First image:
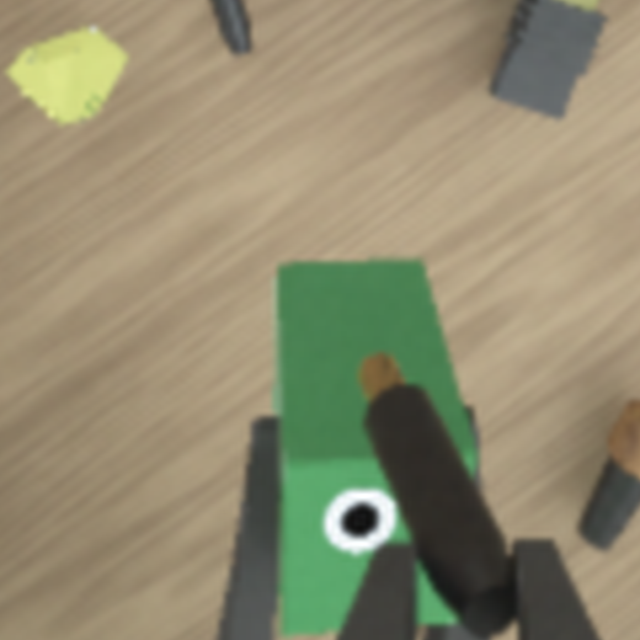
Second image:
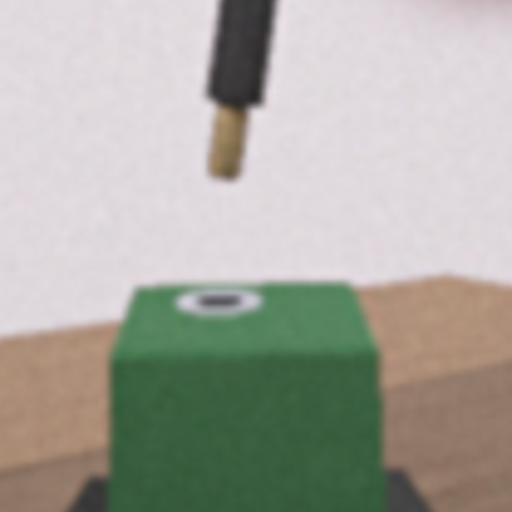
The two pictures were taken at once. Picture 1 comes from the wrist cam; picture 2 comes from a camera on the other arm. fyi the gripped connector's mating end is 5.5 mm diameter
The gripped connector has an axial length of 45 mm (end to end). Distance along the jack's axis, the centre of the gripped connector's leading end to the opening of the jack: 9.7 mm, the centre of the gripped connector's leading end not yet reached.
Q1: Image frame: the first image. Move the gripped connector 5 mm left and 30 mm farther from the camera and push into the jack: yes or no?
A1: No. Swing the gripped connector's back end 9.4° left, pivoting on its tip. Then make that move, and guide it straight in.
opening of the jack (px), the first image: (360, 520)
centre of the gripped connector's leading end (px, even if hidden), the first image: (376, 368)
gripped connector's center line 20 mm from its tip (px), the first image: (419, 460)
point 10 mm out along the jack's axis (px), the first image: (366, 570)
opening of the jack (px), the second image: (219, 301)
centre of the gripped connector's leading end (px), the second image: (223, 179)
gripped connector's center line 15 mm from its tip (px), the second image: (237, 76)
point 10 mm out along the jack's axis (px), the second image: (217, 215)
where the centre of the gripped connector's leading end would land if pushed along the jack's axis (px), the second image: (224, 246)
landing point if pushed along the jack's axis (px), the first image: (369, 329)
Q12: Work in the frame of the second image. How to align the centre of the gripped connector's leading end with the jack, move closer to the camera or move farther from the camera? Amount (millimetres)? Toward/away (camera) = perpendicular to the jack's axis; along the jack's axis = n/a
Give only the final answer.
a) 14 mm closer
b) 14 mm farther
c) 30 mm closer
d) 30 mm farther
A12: c
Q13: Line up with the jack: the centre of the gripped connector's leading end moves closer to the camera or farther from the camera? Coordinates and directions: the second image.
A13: closer
